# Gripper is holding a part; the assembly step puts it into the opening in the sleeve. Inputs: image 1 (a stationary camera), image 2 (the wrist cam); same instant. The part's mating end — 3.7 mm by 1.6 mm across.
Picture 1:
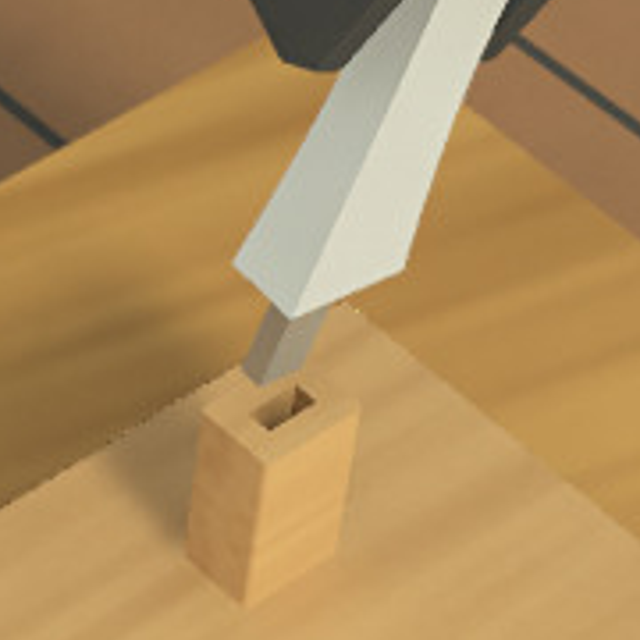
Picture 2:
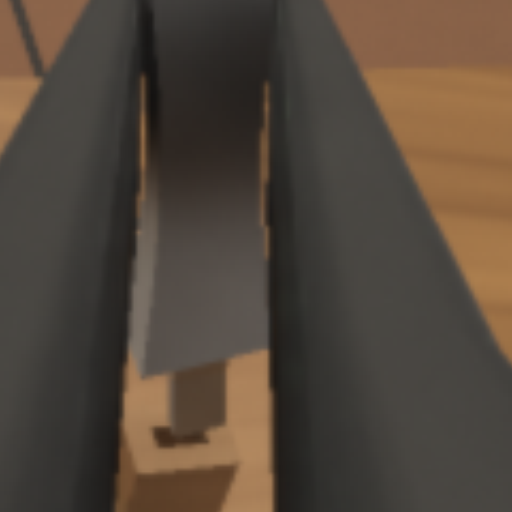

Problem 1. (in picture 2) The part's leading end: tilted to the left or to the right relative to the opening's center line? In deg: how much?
13.2° right

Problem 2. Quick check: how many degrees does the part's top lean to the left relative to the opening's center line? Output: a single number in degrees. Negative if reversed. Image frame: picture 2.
13.2

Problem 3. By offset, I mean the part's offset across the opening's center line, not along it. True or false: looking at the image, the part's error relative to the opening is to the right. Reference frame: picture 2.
True

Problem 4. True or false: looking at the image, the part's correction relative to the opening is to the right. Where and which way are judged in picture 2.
False

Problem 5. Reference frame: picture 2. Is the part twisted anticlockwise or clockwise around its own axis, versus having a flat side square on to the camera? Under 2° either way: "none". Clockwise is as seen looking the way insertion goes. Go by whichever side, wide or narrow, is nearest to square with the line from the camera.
anticlockwise

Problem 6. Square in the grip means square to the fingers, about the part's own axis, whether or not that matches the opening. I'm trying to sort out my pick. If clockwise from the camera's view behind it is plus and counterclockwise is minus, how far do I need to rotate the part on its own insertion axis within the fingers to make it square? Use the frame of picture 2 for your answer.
17.8°

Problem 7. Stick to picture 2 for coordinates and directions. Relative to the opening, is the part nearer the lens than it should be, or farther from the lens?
Nearer

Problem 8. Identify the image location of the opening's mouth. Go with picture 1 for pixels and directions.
(282, 407)

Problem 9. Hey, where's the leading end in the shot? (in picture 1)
(270, 369)

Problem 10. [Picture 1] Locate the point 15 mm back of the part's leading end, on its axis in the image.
(357, 180)

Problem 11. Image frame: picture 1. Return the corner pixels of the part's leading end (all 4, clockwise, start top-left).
(239, 370), (282, 350), (301, 368), (258, 388)

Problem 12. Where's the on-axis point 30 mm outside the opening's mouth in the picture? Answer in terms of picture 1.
(343, 18)

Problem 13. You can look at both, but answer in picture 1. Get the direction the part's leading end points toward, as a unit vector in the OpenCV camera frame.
[-0.30, 0.65, 0.70]

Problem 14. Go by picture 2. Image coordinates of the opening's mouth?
(180, 435)

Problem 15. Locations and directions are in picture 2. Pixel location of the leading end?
(196, 424)

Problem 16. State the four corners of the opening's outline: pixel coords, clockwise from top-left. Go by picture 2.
(151, 427), (202, 422), (209, 443), (157, 448)

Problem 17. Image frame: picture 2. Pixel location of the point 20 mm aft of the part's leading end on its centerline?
(202, 209)

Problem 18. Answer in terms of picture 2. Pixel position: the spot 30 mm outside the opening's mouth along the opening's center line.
(289, 132)

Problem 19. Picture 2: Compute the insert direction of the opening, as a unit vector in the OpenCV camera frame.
[-0.30, 0.81, 0.50]

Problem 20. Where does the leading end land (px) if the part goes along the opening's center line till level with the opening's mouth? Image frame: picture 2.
(187, 447)

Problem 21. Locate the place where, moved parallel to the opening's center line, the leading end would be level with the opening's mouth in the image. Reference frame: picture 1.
(266, 399)

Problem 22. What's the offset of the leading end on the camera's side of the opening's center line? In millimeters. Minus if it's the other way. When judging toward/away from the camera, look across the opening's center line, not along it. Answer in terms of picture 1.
-0.5
